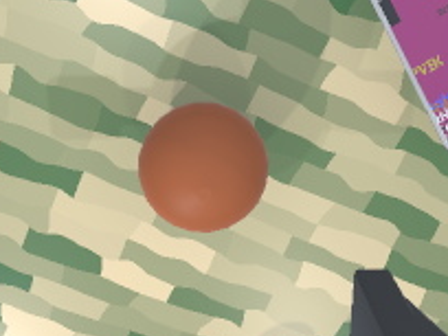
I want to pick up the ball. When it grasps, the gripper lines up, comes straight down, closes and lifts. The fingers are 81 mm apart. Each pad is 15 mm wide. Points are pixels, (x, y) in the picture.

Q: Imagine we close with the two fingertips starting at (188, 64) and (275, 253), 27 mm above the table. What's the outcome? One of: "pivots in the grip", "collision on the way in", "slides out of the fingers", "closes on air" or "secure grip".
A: secure grip
